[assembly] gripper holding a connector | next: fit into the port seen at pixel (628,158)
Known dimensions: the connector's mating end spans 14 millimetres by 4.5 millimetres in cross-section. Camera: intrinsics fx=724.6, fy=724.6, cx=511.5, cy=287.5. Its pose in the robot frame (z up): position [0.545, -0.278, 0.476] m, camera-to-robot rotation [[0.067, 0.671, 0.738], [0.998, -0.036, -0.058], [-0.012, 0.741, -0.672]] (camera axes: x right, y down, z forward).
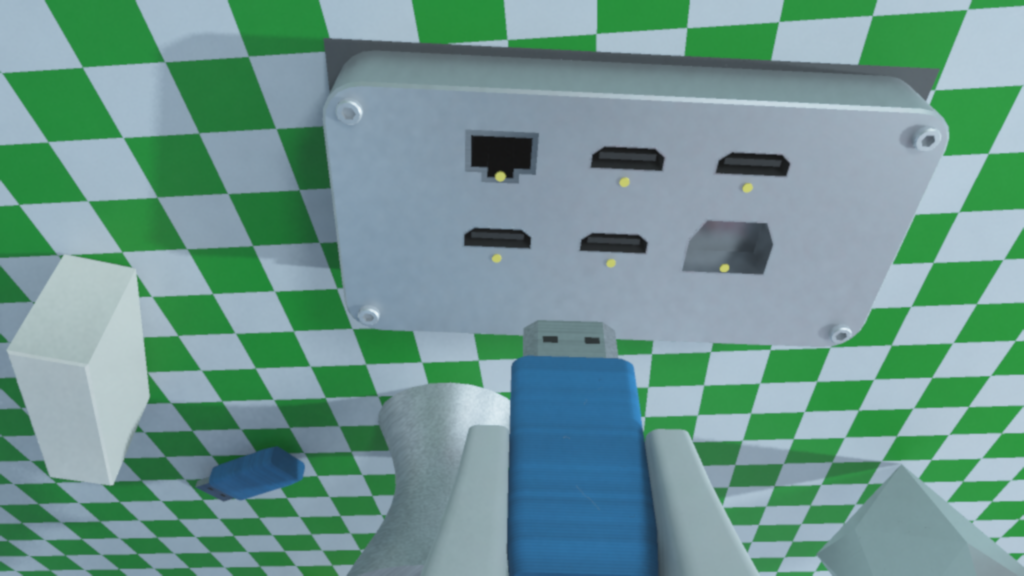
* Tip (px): (569, 330)
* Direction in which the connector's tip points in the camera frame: [0.02, -0.66, 0.75]
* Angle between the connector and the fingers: 3 degrees
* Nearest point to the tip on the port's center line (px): (664, 301)
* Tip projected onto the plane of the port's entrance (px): (556, 184)

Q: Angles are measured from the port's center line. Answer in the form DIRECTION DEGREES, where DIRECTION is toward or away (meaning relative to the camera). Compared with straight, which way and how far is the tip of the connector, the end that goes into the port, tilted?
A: toward 3

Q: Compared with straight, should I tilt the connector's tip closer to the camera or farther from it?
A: Farther from the camera.

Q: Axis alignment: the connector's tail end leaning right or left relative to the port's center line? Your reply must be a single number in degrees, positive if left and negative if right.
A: 2

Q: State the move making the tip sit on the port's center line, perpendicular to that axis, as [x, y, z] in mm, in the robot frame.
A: [-4.8, 14.2, -1.1]

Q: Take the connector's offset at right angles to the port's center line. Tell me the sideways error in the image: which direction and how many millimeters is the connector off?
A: Left, 14.8 mm

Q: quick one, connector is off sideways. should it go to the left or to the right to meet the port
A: to the right

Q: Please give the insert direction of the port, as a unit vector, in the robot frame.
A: [0.16, -0.02, -0.99]

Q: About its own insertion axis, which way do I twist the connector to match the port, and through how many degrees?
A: Clockwise, through 2 degrees.

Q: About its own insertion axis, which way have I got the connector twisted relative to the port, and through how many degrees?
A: Counterclockwise, through 2 degrees.

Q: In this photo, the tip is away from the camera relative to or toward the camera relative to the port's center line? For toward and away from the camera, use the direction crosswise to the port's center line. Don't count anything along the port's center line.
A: Away
